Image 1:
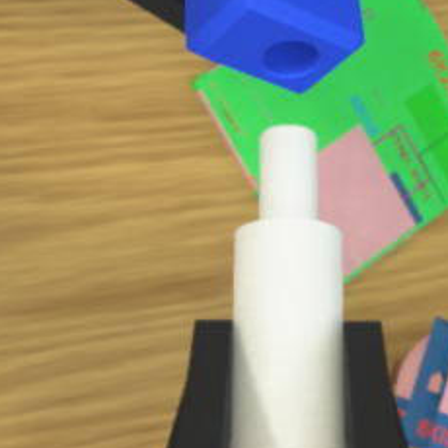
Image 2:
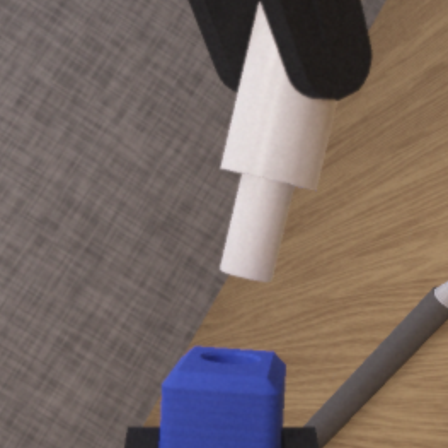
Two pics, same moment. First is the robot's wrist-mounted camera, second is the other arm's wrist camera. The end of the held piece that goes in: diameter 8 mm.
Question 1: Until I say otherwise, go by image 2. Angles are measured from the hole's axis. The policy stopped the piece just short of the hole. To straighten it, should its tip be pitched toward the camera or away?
Its tip should be pitched away from the camera.

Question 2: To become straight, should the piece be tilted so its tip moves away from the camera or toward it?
It should be tilted so its tip moves away from the camera.

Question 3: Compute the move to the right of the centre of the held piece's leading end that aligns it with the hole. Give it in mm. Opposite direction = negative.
-2

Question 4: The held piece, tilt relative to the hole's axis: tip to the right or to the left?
Left

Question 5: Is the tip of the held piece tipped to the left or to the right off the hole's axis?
Left
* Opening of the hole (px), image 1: (290, 60)
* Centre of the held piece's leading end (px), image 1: (288, 135)
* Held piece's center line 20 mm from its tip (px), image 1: (288, 272)
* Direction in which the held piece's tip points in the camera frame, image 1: [0.01, -0.91, 0.41]
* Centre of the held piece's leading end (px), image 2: (245, 275)
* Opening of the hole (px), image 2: (230, 357)
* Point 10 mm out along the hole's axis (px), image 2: (233, 291)
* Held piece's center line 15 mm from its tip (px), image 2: (268, 178)
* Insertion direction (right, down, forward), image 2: [-0.05, 1.00, 0.08]
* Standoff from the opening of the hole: 12 mm
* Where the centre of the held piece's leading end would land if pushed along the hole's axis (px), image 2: (241, 358)
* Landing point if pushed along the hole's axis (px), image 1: (282, 65)

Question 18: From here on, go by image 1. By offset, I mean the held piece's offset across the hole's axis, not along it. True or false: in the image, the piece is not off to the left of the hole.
False
